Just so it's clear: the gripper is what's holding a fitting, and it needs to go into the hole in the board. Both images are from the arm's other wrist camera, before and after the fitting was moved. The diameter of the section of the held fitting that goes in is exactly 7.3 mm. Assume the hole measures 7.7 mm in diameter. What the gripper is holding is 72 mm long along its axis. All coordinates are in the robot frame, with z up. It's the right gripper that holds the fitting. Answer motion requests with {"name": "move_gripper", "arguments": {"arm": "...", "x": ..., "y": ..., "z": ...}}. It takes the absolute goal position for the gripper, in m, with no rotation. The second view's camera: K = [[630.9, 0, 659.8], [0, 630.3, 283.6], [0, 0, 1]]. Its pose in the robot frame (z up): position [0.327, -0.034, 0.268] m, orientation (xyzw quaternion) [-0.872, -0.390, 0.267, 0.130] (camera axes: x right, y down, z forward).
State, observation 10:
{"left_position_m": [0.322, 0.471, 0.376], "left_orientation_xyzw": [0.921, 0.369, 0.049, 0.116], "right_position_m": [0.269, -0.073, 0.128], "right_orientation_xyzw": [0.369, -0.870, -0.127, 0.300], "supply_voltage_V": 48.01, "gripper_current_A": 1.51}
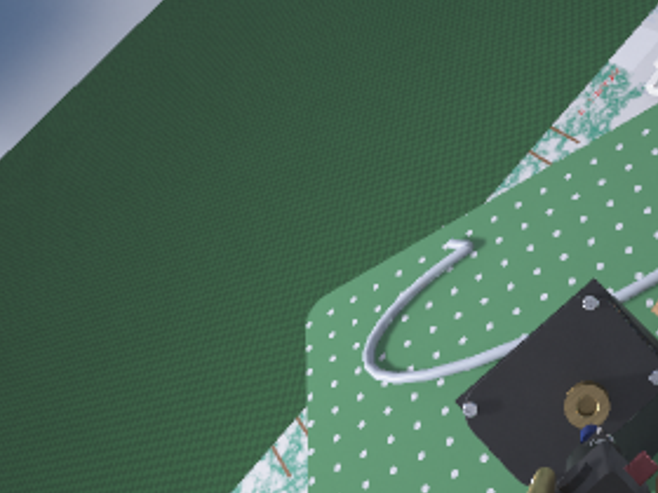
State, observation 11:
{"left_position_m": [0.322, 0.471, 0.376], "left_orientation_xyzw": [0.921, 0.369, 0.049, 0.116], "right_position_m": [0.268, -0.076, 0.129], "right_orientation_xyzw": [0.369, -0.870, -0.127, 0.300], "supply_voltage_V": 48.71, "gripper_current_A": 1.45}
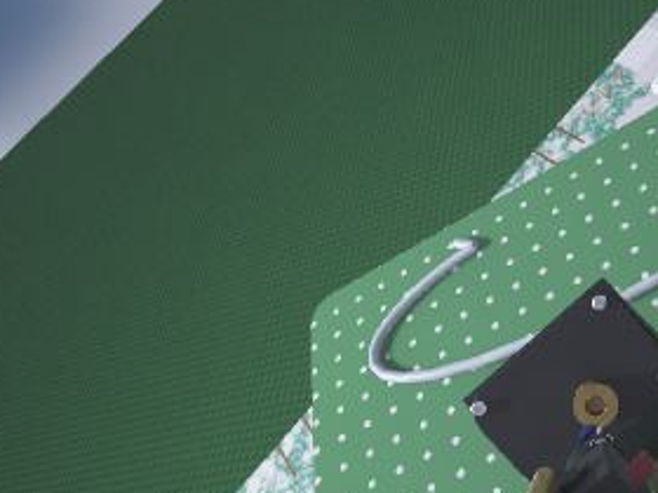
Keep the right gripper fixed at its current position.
{"name": "move_gripper", "arguments": {"arm": "right", "x": 0.268, "y": -0.076, "z": 0.129}}

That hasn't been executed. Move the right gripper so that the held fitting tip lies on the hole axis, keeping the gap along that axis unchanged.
{"name": "move_gripper", "arguments": {"arm": "right", "x": 0.266, "y": -0.073, "z": 0.131}}
